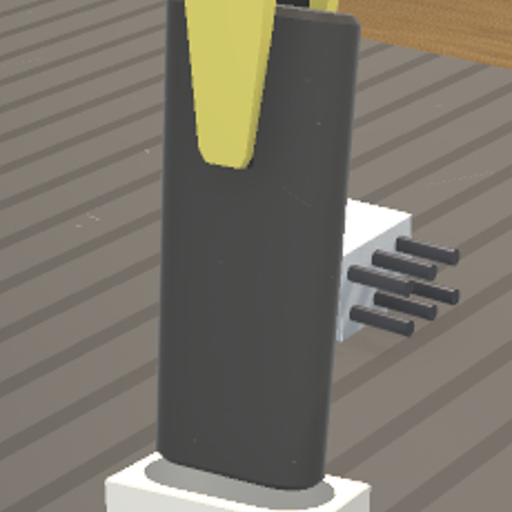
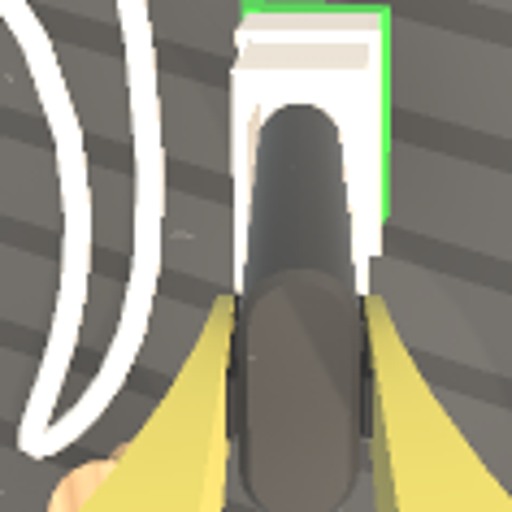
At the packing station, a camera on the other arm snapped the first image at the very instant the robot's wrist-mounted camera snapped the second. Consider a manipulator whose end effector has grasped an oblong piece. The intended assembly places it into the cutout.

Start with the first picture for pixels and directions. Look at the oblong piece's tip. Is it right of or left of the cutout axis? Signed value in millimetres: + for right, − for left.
0
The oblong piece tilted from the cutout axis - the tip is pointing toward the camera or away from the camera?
toward
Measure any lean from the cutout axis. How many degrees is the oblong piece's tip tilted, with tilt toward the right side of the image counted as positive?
-3°
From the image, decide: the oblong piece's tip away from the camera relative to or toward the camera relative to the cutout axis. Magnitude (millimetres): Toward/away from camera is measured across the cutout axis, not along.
0 mm
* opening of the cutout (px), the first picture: (239, 481)
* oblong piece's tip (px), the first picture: (239, 468)
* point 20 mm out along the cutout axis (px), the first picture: (238, 369)
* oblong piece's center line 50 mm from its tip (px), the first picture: (255, 166)
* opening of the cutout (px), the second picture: (299, 187)
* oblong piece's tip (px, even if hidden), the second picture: (299, 192)
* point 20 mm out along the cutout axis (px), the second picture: (291, 226)
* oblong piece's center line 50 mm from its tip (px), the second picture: (299, 317)
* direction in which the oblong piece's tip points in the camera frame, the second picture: [-0.03, -0.24, 0.97]
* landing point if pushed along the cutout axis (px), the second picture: (300, 187)
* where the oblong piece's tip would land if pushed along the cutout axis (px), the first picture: (239, 480)
